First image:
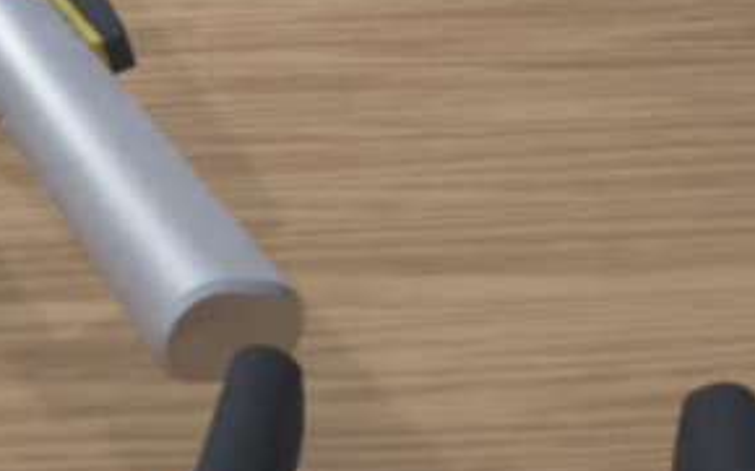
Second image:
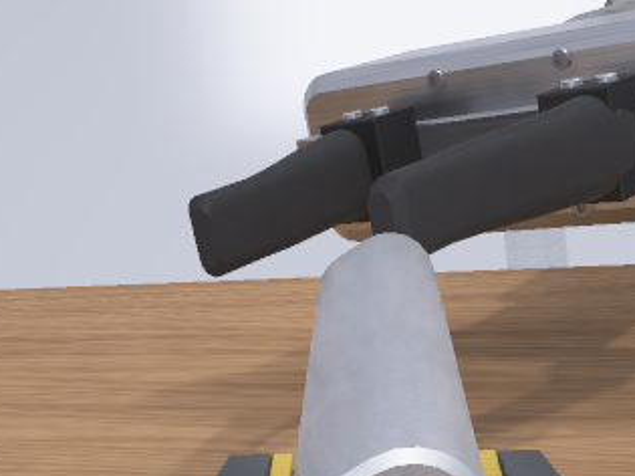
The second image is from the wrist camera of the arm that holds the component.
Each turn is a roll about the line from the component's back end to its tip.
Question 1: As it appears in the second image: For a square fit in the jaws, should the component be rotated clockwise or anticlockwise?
clockwise
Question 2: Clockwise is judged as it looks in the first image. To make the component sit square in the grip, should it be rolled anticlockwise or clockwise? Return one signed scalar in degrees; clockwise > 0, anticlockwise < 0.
-31.7
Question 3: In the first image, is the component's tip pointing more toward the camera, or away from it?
toward
